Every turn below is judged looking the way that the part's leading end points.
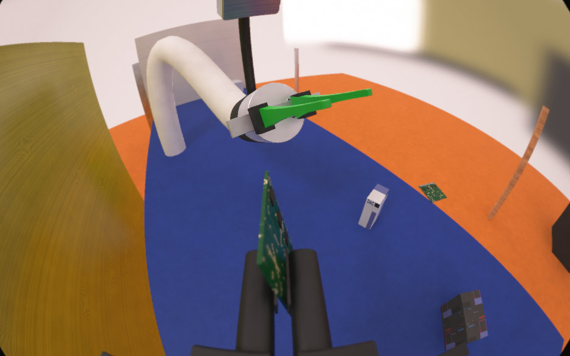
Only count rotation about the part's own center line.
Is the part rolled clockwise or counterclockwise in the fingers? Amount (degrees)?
counterclockwise, 13°
